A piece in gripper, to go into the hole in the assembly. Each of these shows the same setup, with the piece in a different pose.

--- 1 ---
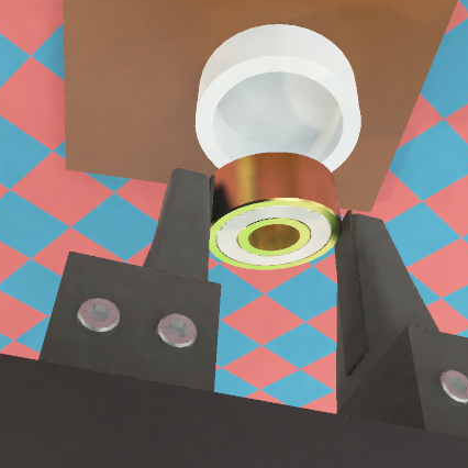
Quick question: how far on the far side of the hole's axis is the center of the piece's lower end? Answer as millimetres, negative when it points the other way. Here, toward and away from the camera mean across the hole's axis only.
5.3
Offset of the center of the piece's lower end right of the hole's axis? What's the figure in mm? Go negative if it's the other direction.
-1.5
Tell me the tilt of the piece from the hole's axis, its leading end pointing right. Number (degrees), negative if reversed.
-5

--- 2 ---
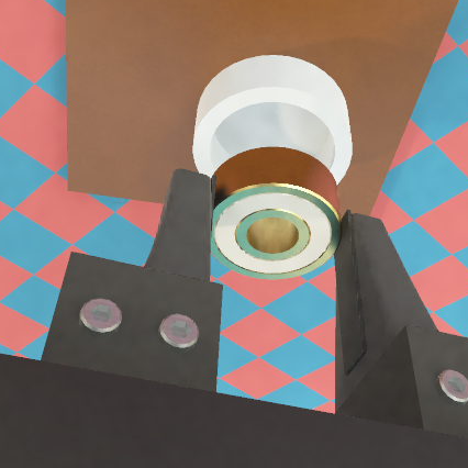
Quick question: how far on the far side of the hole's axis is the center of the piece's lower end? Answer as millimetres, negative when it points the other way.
0.0
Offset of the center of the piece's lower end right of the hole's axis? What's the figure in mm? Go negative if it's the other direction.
0.0
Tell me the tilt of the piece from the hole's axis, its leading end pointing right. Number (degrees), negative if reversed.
0

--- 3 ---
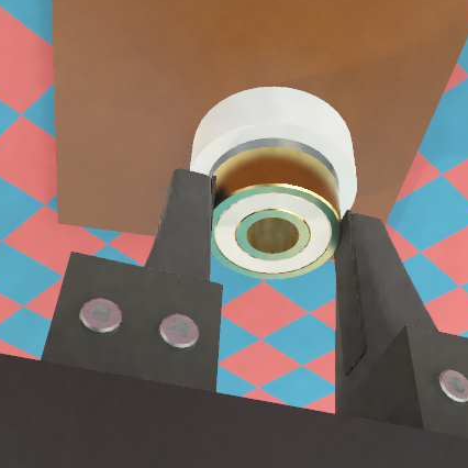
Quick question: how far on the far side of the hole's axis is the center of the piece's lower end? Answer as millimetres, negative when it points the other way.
-0.2
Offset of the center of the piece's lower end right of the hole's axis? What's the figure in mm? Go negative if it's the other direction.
0.0
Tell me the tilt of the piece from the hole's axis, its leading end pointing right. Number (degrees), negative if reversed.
0

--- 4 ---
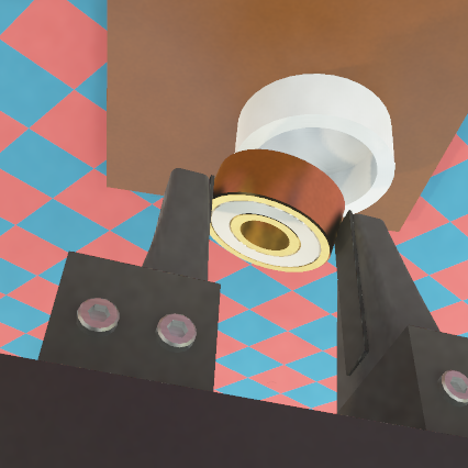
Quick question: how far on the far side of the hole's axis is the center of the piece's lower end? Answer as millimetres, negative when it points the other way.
-3.6
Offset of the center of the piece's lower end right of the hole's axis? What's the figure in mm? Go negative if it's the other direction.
-5.5
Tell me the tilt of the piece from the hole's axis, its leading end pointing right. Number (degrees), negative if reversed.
15

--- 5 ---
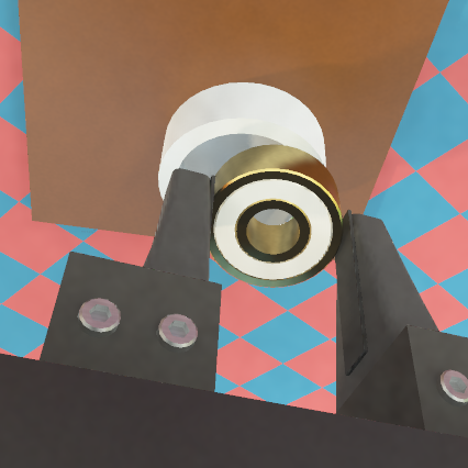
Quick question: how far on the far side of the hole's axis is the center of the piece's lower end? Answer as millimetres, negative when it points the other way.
1.4
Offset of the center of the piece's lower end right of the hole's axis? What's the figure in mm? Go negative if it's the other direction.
5.2
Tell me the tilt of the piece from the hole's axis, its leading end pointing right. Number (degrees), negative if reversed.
1

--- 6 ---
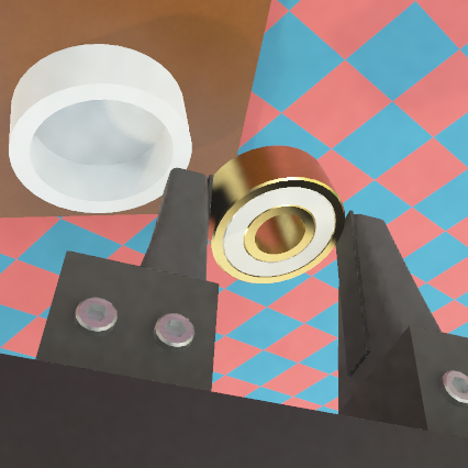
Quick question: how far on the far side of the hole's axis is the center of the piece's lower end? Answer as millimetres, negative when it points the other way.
8.7
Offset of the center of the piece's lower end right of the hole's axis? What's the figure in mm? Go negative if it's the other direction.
24.7
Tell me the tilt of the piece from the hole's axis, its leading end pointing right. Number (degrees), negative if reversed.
-5

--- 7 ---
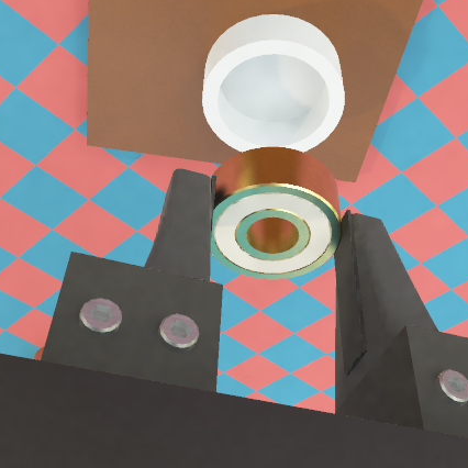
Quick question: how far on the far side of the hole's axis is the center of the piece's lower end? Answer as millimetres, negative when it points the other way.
-1.9
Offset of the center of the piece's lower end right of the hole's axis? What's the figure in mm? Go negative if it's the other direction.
-0.6
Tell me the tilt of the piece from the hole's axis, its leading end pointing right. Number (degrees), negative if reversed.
1

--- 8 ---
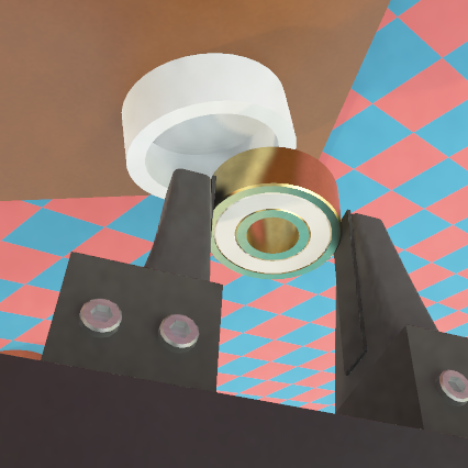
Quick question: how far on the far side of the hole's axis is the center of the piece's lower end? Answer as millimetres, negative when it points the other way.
4.1
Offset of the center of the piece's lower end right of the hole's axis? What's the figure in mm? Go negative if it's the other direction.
8.4
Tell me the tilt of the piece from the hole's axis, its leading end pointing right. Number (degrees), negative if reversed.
9
